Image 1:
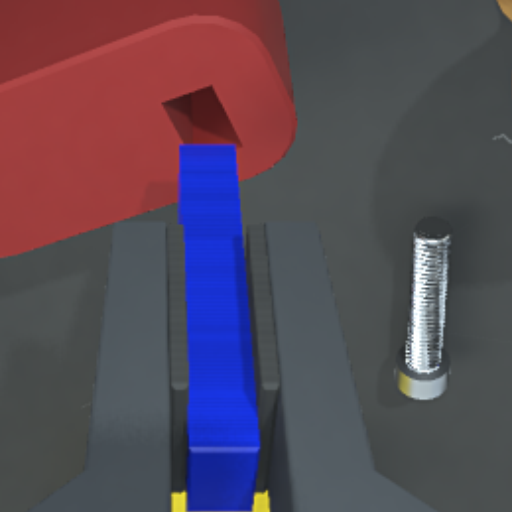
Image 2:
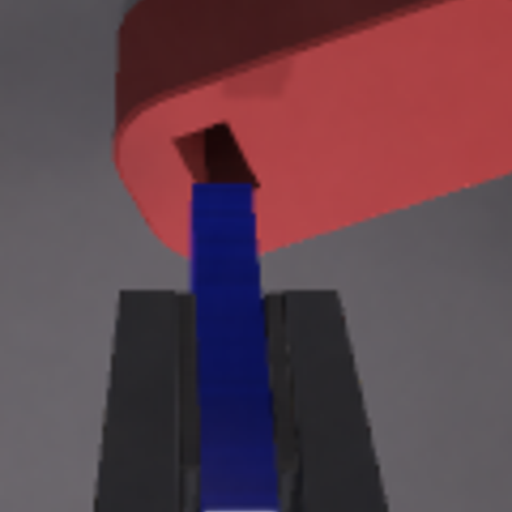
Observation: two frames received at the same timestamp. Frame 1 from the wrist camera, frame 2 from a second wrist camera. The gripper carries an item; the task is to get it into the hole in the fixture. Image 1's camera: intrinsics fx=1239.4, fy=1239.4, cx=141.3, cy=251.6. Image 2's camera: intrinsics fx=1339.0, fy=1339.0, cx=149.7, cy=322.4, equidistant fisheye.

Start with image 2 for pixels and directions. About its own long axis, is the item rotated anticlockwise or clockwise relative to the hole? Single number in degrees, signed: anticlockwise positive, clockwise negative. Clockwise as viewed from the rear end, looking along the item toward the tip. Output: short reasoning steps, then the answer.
Across its tip, its midline runs from [190, 219] to [249, 219]
Matched to the hole, that would run from [192, 228] to [247, 210]
So it's rolled about 24° clockwise
Answer: -24

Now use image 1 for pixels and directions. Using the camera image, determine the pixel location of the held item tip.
[205, 177]

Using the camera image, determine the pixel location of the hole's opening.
[202, 125]

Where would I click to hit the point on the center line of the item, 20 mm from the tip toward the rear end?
[212, 299]

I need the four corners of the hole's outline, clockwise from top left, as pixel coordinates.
[161, 102], [211, 84], [243, 146], [194, 163]

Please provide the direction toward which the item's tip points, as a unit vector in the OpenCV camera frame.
[0.00, -0.70, 0.71]

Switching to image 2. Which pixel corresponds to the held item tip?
[220, 219]

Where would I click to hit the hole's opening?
[216, 164]

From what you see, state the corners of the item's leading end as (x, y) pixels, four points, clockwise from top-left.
[191, 182], [252, 182], [247, 255], [189, 255]

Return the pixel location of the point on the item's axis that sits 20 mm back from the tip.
[227, 351]

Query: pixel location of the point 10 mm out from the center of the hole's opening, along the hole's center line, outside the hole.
[220, 220]

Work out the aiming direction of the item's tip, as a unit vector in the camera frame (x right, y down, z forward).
[0.00, -0.70, 0.71]

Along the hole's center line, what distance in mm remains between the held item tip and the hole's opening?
9.8 mm

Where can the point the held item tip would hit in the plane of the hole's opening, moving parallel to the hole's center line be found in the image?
[216, 164]

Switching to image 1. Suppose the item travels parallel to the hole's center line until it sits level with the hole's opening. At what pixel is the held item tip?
[202, 125]

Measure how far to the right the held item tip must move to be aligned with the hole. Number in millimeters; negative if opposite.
0.0

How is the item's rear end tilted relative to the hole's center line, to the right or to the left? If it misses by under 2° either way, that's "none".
none
